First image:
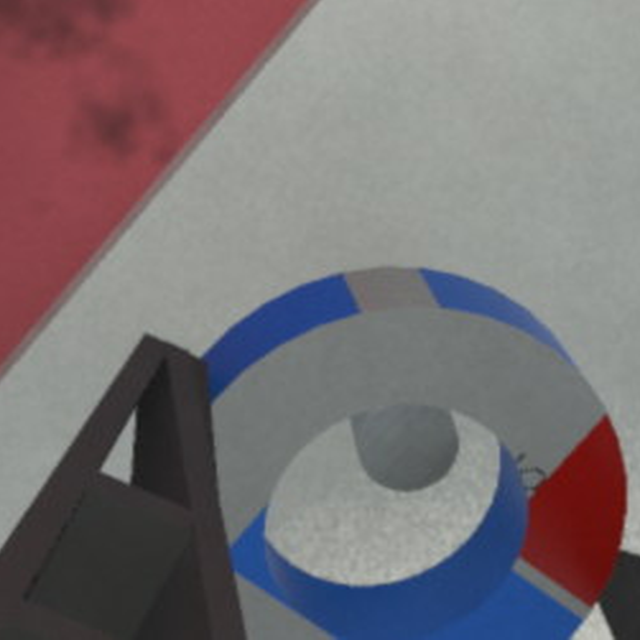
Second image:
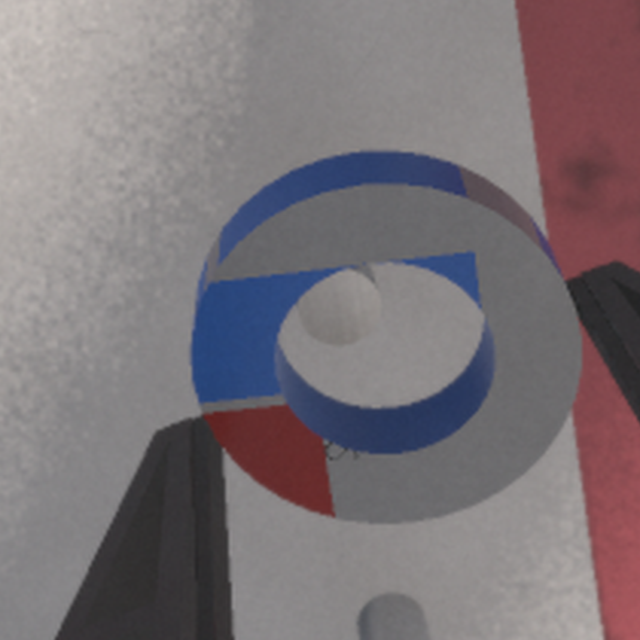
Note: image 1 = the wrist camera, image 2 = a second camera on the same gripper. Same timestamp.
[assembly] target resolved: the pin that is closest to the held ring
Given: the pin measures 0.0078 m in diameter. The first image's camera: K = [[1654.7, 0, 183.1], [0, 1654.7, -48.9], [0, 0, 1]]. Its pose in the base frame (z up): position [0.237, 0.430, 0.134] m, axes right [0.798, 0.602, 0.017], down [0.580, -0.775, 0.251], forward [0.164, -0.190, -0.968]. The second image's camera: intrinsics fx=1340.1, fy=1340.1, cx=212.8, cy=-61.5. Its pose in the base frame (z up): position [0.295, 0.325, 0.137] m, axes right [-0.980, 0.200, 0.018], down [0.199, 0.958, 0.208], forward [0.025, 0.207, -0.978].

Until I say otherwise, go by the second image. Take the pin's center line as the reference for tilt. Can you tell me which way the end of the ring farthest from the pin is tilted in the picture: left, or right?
Left

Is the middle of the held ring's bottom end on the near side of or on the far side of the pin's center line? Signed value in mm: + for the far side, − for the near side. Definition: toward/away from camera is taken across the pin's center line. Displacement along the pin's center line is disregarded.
-0.9

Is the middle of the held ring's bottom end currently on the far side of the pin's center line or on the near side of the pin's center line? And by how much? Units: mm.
0.9 mm to the near side

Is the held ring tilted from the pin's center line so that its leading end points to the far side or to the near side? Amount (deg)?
3° to the near side

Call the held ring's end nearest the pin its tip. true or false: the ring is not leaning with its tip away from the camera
true
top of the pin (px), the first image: [408, 446]
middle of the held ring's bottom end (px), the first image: [375, 473]
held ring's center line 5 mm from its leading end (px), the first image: [391, 512]
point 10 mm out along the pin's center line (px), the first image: [429, 522]
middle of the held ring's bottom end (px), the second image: [379, 318]
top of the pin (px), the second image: [339, 307]
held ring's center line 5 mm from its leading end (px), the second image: [383, 349]
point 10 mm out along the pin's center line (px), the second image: [352, 362]
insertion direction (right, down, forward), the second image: [-0.02, -0.21, 0.98]
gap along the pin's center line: 5.3 mm
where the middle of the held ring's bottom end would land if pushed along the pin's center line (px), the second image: [371, 290]
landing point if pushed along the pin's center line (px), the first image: [366, 434]

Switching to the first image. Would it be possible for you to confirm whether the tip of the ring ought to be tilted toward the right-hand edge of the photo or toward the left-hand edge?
It ought to be tilted toward the right-hand edge.

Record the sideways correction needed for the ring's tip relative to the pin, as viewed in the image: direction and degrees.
Right, 5°
